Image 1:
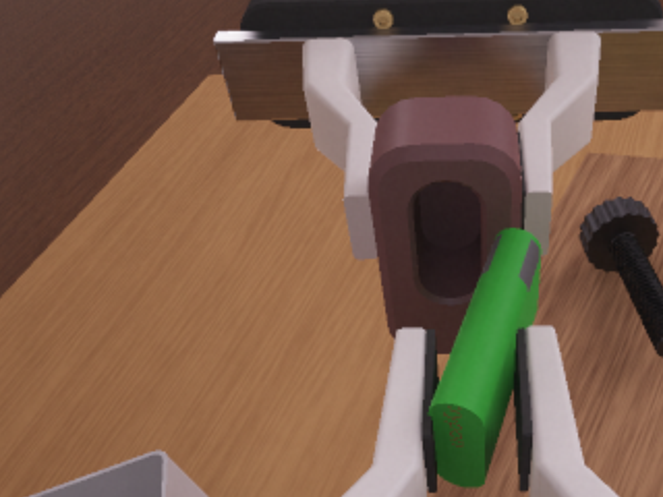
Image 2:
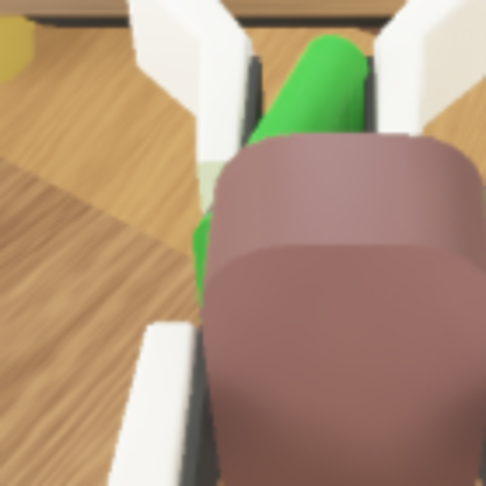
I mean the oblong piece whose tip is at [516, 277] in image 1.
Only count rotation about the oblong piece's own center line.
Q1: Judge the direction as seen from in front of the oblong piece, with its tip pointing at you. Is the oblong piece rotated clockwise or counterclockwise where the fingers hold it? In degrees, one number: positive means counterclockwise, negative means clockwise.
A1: 0
